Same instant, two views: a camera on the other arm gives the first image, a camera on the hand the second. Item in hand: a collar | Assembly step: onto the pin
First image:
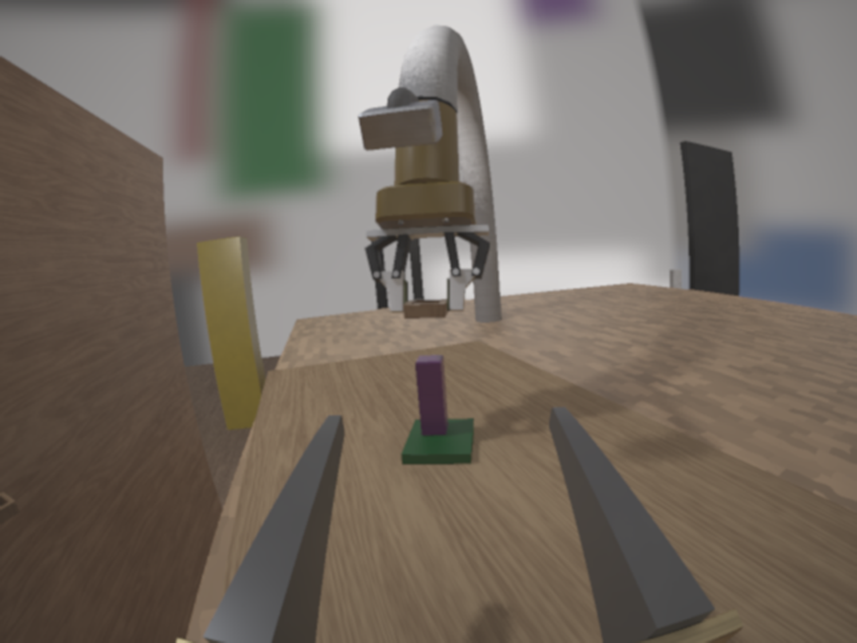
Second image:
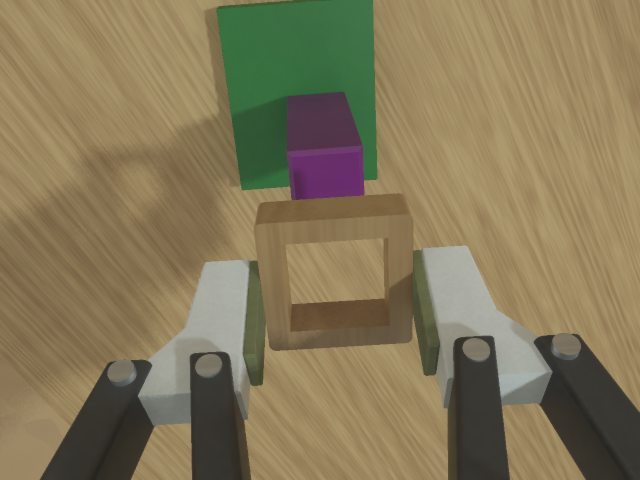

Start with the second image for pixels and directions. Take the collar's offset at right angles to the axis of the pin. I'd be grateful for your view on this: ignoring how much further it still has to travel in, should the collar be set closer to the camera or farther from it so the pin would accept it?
closer
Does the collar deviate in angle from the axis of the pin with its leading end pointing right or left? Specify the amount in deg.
right, 2°
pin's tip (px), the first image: [429, 358]
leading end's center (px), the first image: [427, 315]
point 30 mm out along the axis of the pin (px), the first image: [426, 319]
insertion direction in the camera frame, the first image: [0.08, 0.98, 0.17]
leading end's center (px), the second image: [335, 261]
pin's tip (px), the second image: [327, 185]
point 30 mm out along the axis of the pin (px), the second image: [335, 237]
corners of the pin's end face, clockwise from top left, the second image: [291, 157], [358, 151], [361, 212], [297, 217]
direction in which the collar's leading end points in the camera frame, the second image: [-0.01, -0.47, 0.88]
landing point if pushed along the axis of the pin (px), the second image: [327, 201]
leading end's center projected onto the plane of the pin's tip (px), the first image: [430, 356]
